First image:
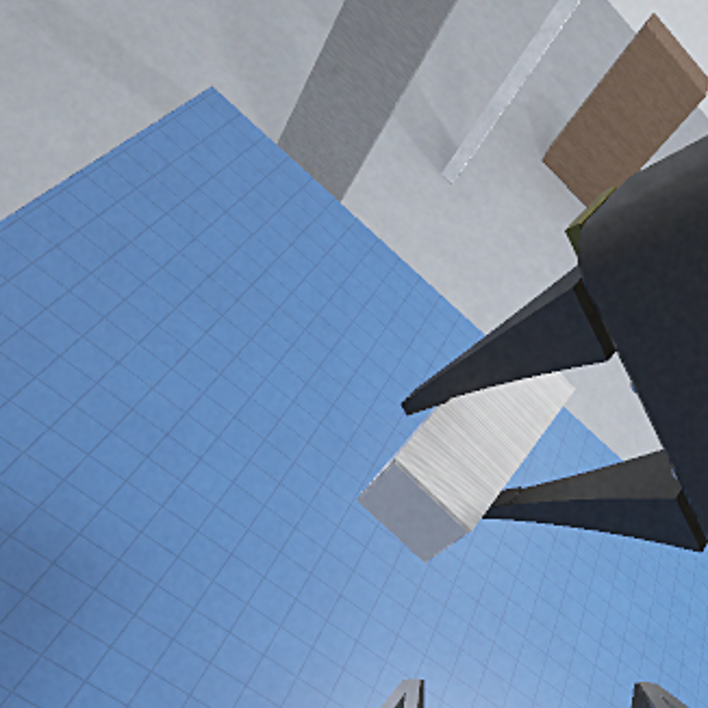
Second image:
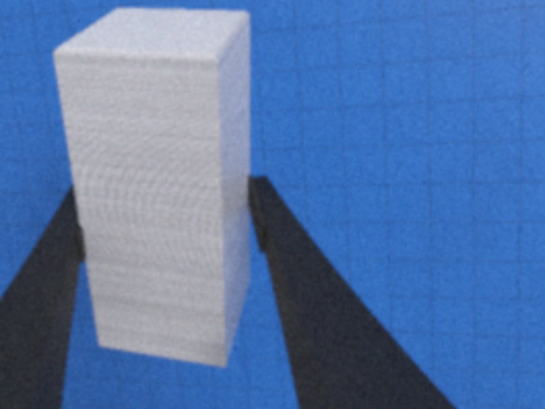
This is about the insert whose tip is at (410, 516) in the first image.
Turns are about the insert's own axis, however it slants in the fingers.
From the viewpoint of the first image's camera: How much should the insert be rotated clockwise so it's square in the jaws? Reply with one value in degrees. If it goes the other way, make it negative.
18
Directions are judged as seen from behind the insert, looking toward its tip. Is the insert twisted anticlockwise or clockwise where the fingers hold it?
Clockwise
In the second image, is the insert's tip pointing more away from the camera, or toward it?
Away
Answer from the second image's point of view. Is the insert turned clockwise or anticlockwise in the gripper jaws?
Clockwise
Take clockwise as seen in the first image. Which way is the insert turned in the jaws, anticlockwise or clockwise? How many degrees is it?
18° anticlockwise
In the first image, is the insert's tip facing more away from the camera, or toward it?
Toward
